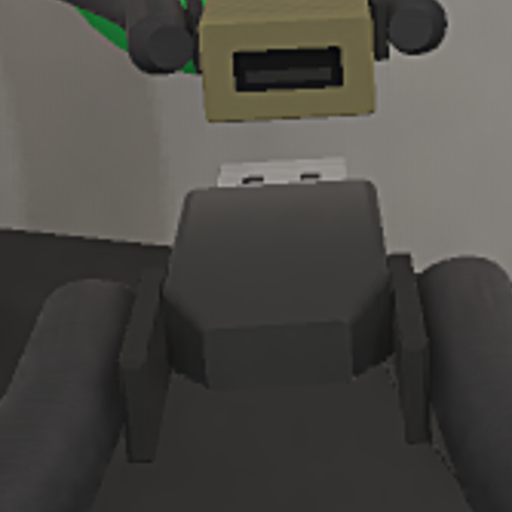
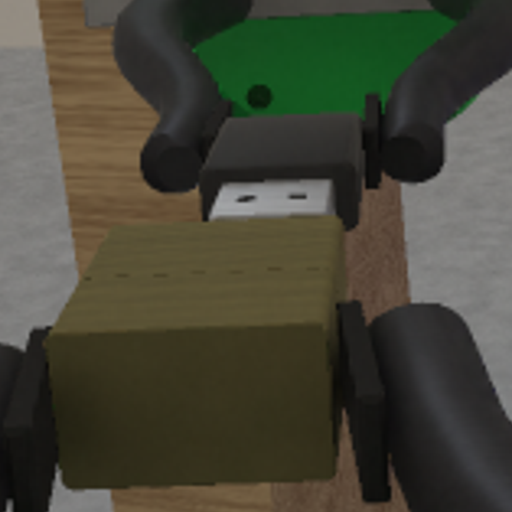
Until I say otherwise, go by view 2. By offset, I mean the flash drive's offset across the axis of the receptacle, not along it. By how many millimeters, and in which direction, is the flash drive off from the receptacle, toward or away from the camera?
4 mm away from the camera
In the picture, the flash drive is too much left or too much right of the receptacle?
Too much right
